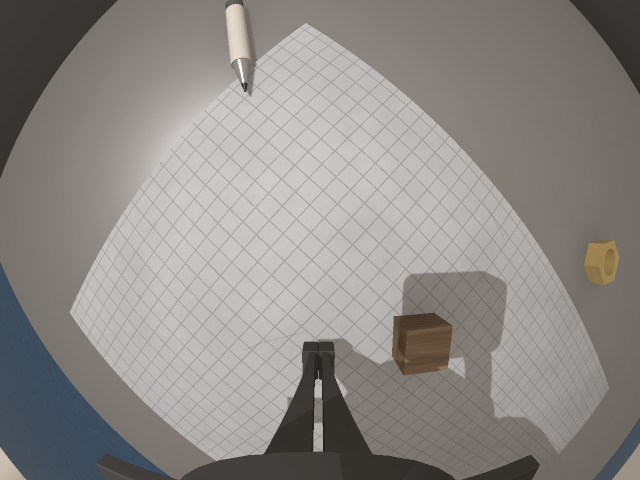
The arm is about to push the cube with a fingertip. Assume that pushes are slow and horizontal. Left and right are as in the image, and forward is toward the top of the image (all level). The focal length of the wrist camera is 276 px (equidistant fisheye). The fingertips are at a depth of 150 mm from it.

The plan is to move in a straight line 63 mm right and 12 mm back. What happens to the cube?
It slides, and turns counterclockwise by about 30° (seen from above).
